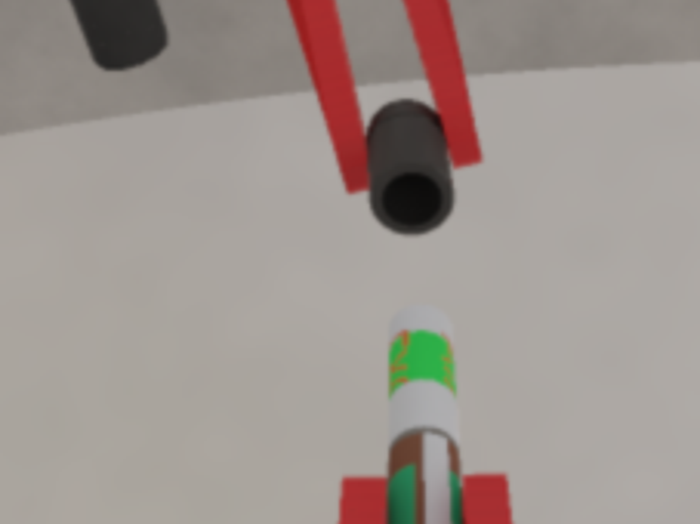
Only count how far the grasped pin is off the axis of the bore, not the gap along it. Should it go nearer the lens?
Yes

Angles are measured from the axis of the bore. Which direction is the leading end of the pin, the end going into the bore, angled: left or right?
right

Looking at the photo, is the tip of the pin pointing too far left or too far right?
It's pointing too far right.
